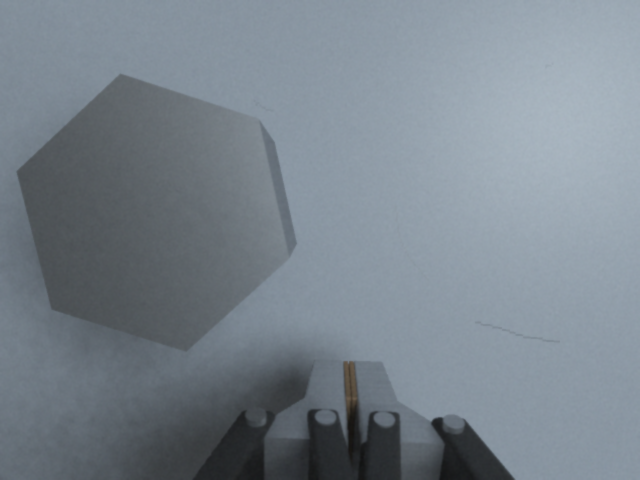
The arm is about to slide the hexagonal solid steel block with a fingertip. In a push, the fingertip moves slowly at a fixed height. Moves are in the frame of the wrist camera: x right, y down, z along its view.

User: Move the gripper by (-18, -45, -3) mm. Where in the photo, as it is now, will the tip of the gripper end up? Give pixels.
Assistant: (278, 226)

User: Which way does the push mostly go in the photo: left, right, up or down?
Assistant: up

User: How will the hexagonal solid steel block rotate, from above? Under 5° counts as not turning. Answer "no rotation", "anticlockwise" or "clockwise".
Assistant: anticlockwise

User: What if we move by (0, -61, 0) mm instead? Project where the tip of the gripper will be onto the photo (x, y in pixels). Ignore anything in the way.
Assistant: (346, 170)

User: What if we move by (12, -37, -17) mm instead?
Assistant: (400, 258)

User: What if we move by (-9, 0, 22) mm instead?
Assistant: (315, 373)
